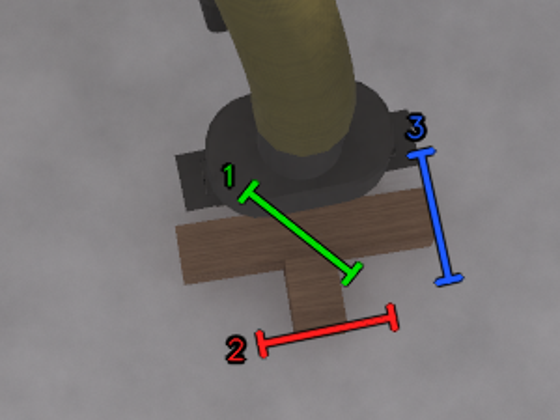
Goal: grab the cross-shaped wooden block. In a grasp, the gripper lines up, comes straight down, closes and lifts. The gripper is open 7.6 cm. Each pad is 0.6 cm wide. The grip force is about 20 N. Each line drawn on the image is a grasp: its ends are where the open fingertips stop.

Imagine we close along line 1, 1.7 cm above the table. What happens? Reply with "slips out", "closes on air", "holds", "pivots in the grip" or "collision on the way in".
holds
